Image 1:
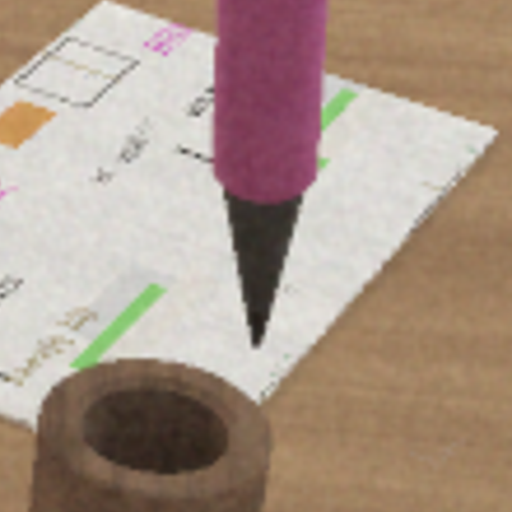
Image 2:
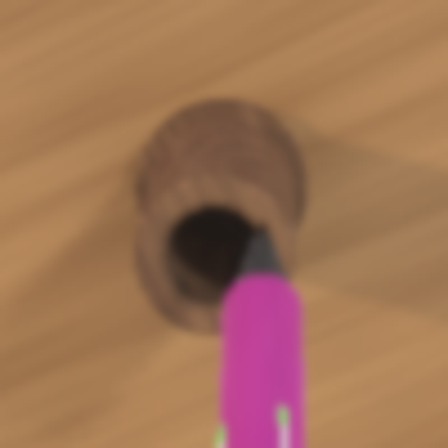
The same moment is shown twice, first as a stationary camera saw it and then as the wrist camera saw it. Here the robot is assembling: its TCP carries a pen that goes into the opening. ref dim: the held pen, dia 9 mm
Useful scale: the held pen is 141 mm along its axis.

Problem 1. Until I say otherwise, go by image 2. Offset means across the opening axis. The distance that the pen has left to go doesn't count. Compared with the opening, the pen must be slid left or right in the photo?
Left
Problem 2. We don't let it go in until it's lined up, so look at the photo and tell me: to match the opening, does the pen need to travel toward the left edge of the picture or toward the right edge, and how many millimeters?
Toward the left edge, 5.7 mm
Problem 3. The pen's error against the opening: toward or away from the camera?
Toward
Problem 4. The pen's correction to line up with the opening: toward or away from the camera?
Away
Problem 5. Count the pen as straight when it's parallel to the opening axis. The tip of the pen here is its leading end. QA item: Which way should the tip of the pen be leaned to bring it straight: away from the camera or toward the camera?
The tip should be leaned 11.5° away from the camera.
